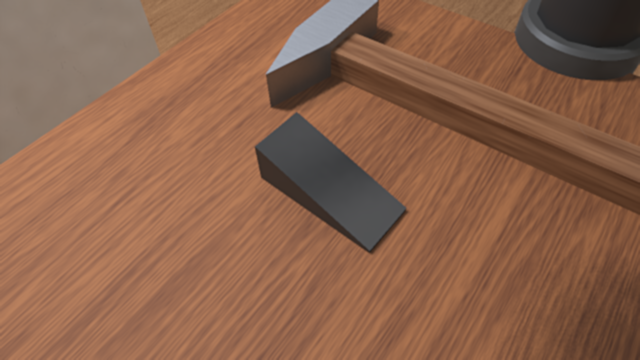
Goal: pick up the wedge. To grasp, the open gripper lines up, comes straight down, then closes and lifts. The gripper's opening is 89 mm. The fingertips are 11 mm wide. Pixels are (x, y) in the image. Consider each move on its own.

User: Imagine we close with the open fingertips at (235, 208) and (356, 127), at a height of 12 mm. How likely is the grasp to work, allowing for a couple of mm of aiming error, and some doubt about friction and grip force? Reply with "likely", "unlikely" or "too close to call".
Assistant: likely

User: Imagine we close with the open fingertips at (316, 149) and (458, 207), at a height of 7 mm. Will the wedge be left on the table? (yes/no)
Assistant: yes

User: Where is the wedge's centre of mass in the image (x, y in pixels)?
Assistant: (316, 174)
